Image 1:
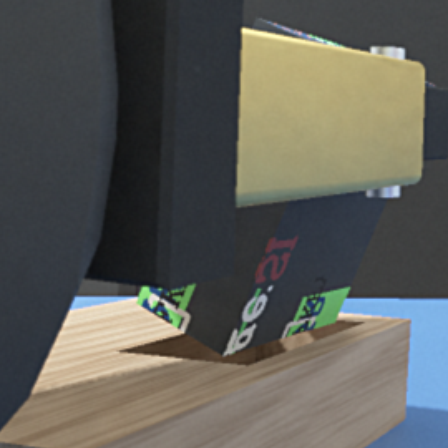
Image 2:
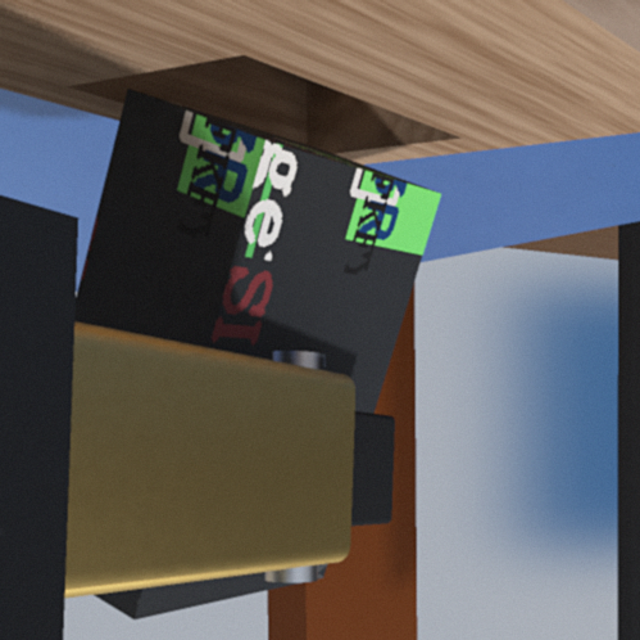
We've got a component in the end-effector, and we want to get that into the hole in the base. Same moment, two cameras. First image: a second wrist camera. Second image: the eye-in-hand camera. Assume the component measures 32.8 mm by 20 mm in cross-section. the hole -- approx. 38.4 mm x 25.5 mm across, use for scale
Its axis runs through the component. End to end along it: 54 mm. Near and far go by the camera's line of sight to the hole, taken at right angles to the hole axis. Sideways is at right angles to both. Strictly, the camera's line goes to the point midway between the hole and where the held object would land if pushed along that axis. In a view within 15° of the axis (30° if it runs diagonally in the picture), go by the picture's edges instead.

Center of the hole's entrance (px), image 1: (254, 335)
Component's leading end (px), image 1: (244, 313)
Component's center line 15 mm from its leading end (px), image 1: (275, 242)
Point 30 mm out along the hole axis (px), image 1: (266, 178)
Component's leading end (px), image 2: (298, 145)
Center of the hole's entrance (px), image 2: (281, 114)
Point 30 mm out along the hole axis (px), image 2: (284, 368)
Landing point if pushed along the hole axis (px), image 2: (297, 112)
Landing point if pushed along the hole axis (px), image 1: (243, 334)
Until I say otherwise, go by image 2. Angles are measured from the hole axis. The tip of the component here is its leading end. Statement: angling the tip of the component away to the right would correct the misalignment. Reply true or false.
false
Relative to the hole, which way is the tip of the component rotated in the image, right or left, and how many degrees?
Right, 16 degrees
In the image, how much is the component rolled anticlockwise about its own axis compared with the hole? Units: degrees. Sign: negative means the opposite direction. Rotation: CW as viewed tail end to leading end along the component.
-2
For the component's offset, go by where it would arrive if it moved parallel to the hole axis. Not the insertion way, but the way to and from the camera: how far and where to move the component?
2 mm farther from the camera
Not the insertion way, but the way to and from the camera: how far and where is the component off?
2 mm too close to the camera
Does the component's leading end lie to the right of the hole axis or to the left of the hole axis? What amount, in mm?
2 mm right
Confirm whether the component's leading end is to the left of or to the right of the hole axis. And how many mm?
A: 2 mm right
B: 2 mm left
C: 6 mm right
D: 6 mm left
A
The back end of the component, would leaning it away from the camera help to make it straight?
No
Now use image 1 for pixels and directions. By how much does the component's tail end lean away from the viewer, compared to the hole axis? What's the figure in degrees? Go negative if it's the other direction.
-13
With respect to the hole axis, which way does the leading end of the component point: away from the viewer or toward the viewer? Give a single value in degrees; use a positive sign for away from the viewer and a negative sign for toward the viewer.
13
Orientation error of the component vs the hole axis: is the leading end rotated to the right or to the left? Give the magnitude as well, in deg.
17° left
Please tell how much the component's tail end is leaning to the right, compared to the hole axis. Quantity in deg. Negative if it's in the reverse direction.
17
